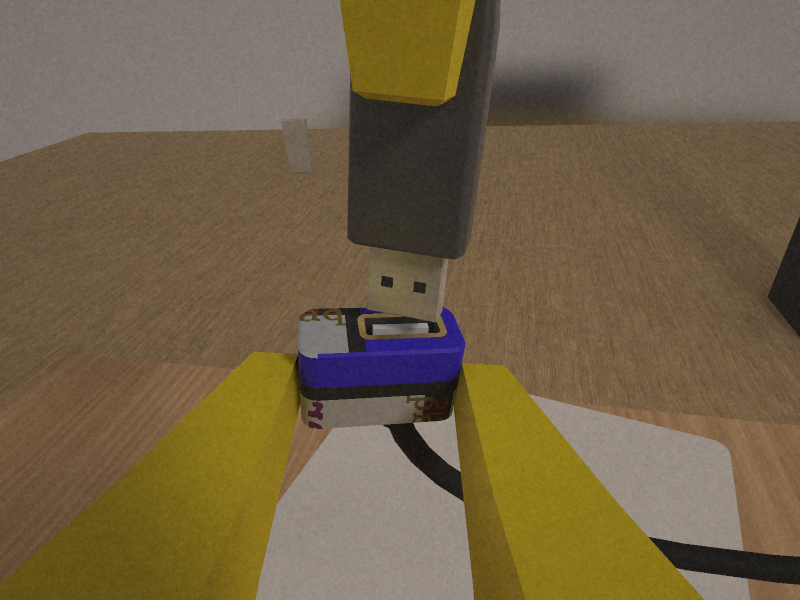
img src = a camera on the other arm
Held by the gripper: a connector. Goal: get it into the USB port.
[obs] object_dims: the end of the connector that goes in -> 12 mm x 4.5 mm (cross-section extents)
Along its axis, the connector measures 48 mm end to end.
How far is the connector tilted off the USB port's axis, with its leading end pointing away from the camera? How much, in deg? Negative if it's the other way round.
-6

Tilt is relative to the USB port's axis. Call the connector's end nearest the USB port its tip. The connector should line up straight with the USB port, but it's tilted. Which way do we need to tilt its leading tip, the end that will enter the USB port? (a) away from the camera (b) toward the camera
a

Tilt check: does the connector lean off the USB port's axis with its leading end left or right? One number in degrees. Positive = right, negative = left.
1

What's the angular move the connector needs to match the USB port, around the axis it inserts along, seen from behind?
25 degrees counterclockwise

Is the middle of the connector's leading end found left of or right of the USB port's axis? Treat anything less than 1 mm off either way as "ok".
ok

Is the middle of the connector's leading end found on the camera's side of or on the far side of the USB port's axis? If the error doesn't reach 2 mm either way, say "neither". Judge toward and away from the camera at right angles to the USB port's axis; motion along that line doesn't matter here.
neither
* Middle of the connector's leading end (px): [404, 310]
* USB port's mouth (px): [401, 325]
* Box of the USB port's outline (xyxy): [363, 316, 440, 335]
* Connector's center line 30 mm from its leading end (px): [419, 118]
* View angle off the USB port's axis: 54°
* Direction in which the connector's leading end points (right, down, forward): [-0.07, 0.89, 0.44]
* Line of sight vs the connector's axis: 62°
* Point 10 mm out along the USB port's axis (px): [406, 274]
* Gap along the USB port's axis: 3 mm
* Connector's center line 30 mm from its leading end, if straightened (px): [422, 123]
